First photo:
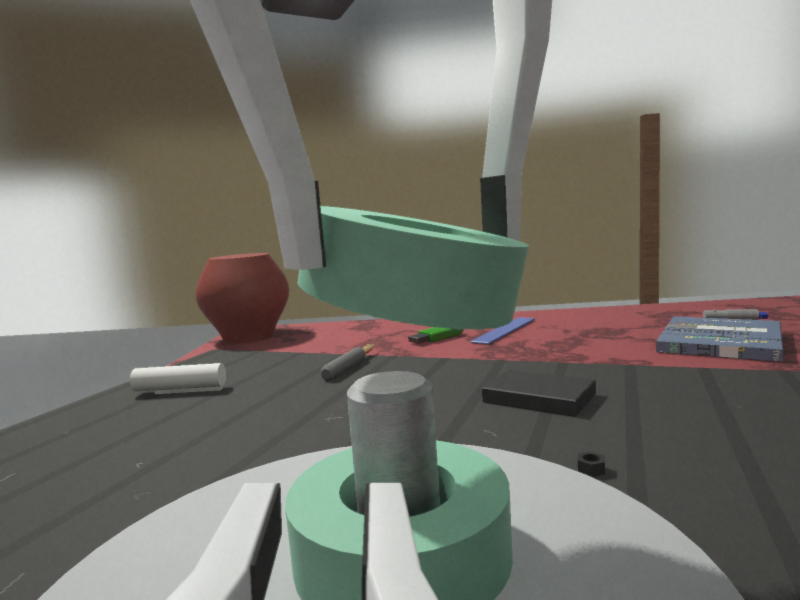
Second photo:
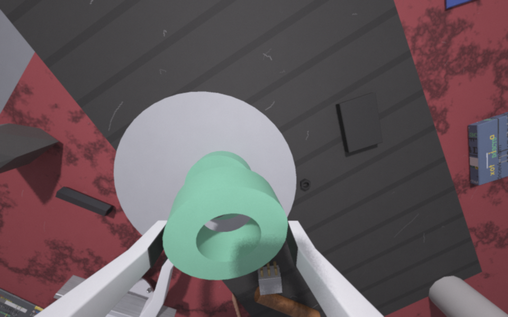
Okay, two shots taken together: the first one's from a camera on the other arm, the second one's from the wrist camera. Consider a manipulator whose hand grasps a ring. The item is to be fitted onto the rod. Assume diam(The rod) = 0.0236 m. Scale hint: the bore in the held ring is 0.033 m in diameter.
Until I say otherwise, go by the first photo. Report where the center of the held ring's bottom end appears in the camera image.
(405, 297)
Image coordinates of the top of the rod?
(389, 381)
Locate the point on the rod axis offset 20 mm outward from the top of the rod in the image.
(383, 310)
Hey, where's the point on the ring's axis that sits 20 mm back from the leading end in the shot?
(417, 229)
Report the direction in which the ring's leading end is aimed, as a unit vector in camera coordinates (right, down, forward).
[-0.17, 0.96, 0.20]
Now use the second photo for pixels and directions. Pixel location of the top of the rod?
(213, 205)
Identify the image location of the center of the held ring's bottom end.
(227, 211)
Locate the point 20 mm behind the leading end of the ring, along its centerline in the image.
(229, 237)
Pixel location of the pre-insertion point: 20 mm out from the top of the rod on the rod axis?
(207, 221)
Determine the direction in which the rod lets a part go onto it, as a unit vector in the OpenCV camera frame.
[-0.04, -0.24, 0.97]
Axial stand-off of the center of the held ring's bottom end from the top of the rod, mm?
21.0 mm
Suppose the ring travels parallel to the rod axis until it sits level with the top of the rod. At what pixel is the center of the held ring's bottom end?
(230, 196)
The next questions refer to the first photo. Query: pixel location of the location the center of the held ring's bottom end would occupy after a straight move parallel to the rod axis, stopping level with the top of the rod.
(410, 366)
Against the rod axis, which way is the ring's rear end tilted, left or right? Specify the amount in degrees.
Right, 13.7°
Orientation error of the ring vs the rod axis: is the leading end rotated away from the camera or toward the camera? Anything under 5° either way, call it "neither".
neither
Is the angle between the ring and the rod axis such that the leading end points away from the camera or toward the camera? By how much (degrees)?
Away, 2.8°
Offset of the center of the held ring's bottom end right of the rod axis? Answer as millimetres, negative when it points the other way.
6.4
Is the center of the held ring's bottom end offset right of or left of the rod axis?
Right
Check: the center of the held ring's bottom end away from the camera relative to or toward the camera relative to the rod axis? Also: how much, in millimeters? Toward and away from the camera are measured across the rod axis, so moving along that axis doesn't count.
Away, 13.1 mm
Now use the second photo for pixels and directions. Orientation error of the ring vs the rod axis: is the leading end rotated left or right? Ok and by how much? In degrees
Left, 12.1°
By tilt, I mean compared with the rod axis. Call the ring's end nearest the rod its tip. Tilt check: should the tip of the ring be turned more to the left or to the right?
right
